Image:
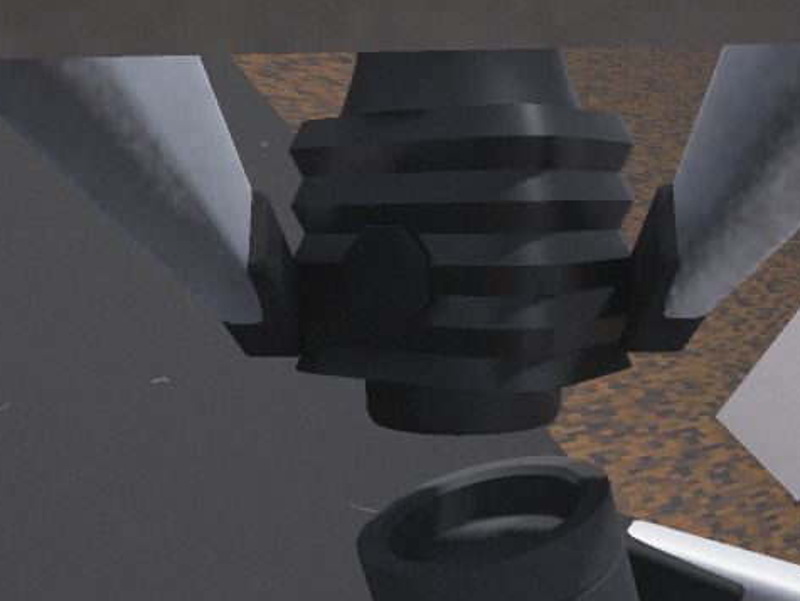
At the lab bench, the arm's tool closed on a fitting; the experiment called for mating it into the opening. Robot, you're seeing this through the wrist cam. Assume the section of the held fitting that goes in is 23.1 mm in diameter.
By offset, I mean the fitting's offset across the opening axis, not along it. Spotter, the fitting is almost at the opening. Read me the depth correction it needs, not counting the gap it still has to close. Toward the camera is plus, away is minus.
-1.9 mm
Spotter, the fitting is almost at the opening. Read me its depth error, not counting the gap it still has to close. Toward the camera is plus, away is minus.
+1.9 mm
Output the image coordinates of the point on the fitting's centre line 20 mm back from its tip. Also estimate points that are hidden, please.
(461, 247)
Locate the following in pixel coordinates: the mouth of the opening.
(481, 509)
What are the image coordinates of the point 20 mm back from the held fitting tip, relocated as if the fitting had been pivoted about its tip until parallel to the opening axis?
(418, 255)
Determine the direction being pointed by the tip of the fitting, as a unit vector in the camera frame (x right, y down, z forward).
[0.02, 0.99, 0.13]
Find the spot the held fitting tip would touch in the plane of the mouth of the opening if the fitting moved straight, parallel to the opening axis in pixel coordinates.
(491, 512)
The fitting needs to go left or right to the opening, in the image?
Left
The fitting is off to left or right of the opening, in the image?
Right
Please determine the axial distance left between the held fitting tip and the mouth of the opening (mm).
12.8
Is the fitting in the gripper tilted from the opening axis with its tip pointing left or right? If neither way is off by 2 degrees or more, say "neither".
left
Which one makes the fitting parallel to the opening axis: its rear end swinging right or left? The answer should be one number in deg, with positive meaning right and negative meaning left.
-15
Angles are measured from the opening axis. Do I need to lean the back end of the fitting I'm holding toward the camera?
Yes.
